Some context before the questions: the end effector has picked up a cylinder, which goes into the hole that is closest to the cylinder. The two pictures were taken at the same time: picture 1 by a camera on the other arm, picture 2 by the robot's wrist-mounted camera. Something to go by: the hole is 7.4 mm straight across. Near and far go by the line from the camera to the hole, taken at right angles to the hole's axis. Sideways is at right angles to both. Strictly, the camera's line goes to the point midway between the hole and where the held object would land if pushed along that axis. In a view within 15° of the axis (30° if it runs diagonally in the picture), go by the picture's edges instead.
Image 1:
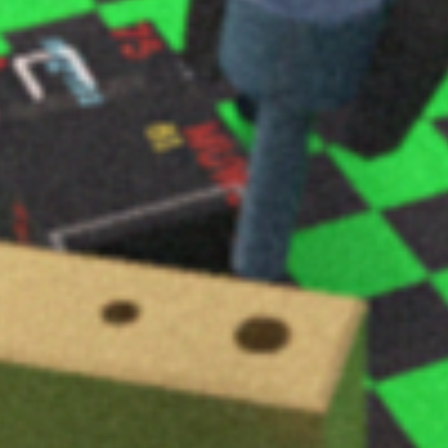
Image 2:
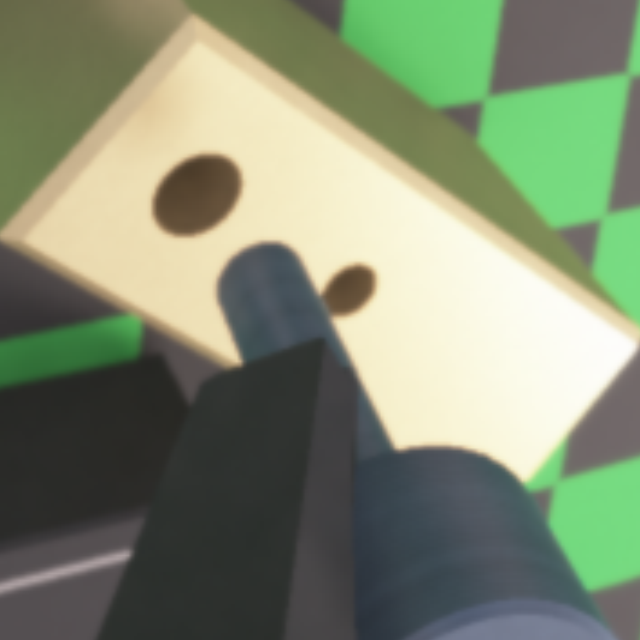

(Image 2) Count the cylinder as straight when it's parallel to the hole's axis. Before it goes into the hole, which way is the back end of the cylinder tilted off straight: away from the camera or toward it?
The back end is tilted 7° toward the camera.
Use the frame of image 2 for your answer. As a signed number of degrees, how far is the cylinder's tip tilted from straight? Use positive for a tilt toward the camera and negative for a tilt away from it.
-7°
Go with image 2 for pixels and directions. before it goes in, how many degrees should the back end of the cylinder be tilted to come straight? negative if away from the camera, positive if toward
-7°
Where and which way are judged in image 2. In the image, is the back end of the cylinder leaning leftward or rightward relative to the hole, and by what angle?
Leftward, 5°
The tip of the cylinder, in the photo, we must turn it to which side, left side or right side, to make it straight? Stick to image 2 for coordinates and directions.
left
